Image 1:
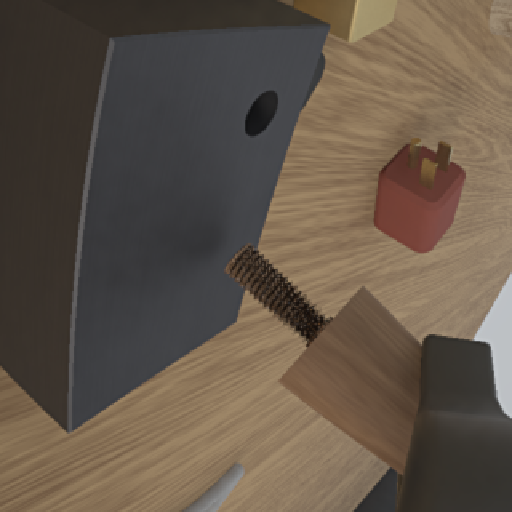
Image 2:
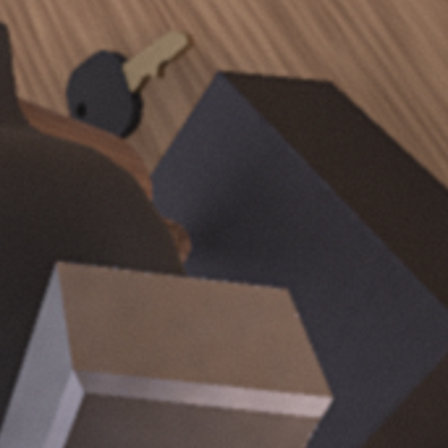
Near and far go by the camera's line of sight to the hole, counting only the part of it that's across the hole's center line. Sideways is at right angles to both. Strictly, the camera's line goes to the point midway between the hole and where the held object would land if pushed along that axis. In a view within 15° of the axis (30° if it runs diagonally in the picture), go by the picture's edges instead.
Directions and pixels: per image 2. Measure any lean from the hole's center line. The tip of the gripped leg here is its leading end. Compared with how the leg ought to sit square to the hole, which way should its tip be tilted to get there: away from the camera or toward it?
Toward it
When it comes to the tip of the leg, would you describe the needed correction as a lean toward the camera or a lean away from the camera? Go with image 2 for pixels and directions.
Toward
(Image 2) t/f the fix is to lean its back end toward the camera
false
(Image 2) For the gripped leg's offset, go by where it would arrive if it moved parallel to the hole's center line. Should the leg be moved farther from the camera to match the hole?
Yes
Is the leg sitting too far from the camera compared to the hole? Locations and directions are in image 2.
No
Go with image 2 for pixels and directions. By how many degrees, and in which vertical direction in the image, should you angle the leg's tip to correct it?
15° up
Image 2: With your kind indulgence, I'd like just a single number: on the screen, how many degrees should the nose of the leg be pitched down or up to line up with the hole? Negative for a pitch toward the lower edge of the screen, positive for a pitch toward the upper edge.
+15°
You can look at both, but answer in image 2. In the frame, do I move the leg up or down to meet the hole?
down
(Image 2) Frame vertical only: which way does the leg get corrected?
Toward the bottom
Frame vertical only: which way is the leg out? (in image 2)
Toward the top
